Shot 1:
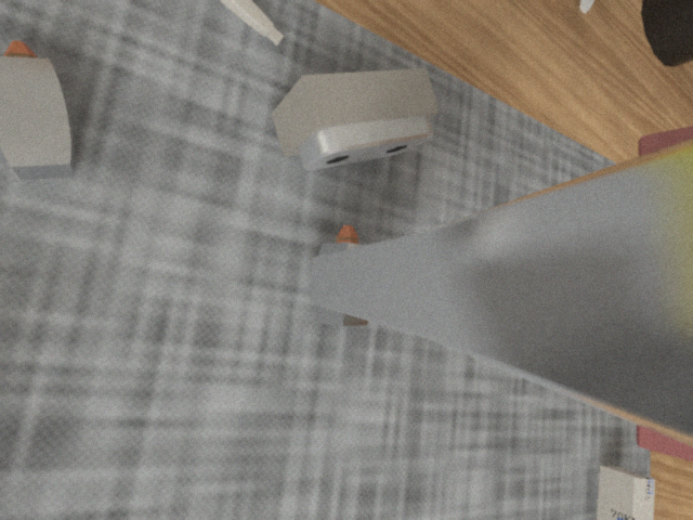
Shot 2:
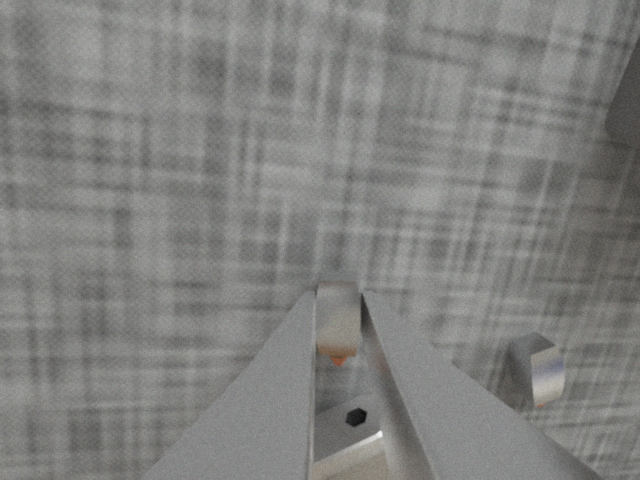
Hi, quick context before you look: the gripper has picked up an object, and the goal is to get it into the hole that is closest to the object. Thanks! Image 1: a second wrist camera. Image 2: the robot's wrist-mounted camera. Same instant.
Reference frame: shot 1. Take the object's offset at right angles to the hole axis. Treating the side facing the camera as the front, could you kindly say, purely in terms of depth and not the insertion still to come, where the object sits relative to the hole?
Behind it

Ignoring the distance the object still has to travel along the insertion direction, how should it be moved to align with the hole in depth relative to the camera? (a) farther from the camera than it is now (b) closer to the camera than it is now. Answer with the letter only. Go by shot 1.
b

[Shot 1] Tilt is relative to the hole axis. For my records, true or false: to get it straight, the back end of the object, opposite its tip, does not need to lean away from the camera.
False

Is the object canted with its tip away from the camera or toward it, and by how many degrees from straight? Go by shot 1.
Tip away from the camera, 8°

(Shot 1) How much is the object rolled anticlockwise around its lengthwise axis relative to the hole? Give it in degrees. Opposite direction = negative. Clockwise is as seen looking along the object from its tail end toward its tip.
-18

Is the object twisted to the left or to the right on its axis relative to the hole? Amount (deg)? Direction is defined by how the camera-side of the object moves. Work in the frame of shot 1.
18° right

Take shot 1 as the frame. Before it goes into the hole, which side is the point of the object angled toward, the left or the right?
It's angled toward the right.

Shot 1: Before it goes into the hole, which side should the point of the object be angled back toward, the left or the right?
It should be angled back toward the left.
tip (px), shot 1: [348, 226]
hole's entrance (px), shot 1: [337, 159]
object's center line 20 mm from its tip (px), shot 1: [345, 279]
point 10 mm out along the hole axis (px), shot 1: [345, 186]
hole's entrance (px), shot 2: [356, 417]
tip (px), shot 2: [338, 364]
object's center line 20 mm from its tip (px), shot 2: [339, 316]
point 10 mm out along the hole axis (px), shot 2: [348, 398]
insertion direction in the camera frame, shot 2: [0.33, 0.88, 0.33]
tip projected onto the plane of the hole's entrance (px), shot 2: [356, 409]
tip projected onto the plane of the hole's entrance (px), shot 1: [329, 163]
